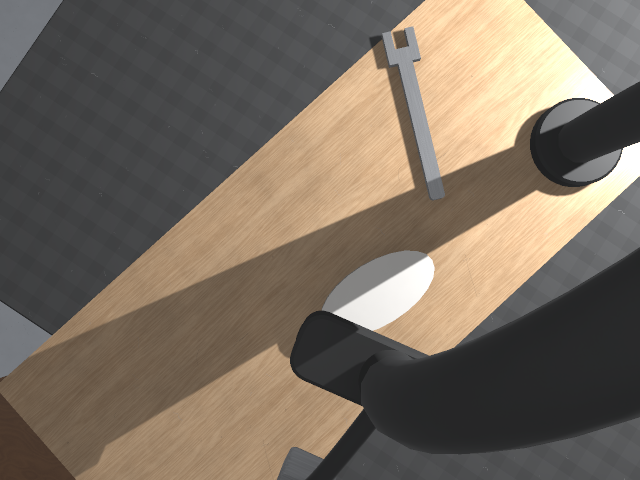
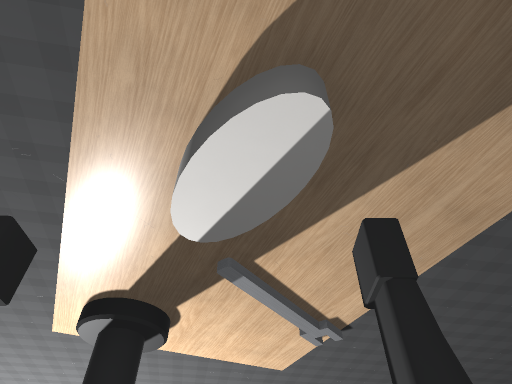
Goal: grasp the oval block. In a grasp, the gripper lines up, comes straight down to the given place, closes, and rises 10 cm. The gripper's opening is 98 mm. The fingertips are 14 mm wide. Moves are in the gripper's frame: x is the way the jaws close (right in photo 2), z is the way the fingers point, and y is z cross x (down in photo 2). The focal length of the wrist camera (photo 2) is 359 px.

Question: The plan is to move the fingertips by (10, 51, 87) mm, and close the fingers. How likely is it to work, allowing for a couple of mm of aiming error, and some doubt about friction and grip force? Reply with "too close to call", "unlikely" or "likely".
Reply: likely
